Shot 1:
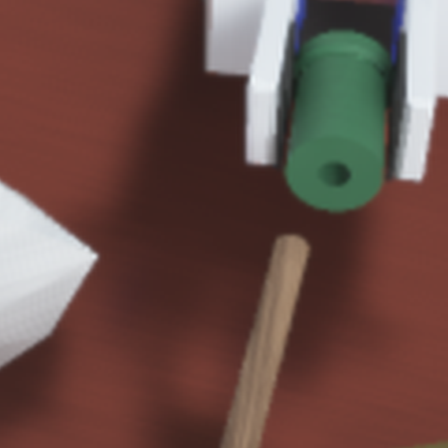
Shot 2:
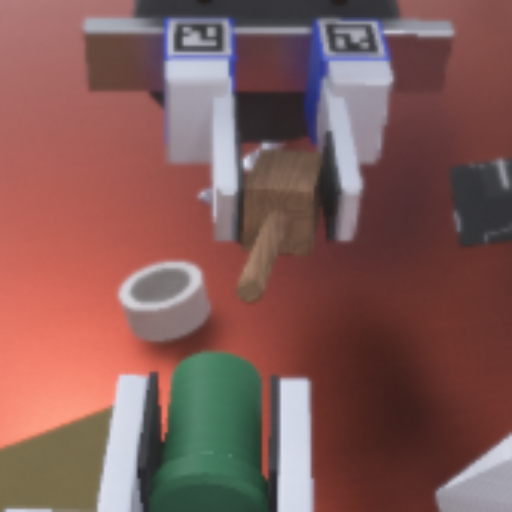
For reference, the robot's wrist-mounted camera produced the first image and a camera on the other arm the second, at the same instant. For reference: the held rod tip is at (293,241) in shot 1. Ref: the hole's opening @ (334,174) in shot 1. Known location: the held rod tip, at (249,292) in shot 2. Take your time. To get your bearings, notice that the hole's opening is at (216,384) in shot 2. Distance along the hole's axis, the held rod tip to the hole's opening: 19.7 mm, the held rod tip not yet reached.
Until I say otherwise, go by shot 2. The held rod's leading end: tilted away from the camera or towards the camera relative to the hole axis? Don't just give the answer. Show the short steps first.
Leading end at (249,292)
50 mm back along its center line: (281,208)
If it were straight, that would be at (253,144)
The difference has a component of 55.3 px away from the camera
At about 3.75 px/mm, that's 55.3 / 3.75 = 14.7 mm
Its back end leans asin(14.7 / 50) = 17° that way, so its leading end points towards the camera
=> Towards
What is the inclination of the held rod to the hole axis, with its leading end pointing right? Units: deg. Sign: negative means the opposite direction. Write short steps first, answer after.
Leading end at (249,292)
50 mm back along its center line: (281,208)
If it were straight, that would be at (253,144)
The difference has a component of 31.5 px right
At about 4.51 px/mm, that's 31.5 / 4.51 = 7.0 mm
Its back end leans asin(7.0 / 50) = 8° that way, so its leading end points left
=> -8
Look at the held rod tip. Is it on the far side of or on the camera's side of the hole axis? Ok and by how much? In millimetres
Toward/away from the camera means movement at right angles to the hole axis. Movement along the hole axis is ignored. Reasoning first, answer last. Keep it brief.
Shot 2: leading end at (249,292), hole at (216,384)
Shot 1: leading end at (293,241), hole at (334,174)
Let g be the gap along the axis, d the offset away from shot 2's camera, and s the offset to the right in shot 2
s ≈ 4.9 mm
In shot 2 it looks 16.8 mm out along the axis: 0.71 g - 0.7 d + 0.01 s = 16.8
In shot 1 it looks 10.1 mm out along the axis: 0.65 g + 0.76 d + 0.02 s = 10.1
Solving: g = 19.8 mm, d = -3.8 mm
=> Camera's side, 3.8 mm
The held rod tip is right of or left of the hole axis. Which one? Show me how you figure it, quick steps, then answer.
Leading end at (249,292), hole at (216,384)
Gap along the axis ≈ 19.7 mm
Pushed straight in, it lands at (246,369)
Its miss has a component of 29.4 px right
Scale that way ≈ 6.06 px/mm
Offset = 29.4 / 6.06 = 4.9 mm
=> Right
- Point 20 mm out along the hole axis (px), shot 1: (326,263)
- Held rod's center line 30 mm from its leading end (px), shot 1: (243,433)
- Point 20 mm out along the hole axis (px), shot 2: (221,305)
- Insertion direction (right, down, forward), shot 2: [-0.01, 0.59, -0.81]
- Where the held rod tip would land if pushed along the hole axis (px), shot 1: (304,153)
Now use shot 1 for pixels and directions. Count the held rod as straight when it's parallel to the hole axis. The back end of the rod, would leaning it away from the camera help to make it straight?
No
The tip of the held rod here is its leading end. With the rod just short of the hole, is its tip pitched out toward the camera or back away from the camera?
Out toward the camera
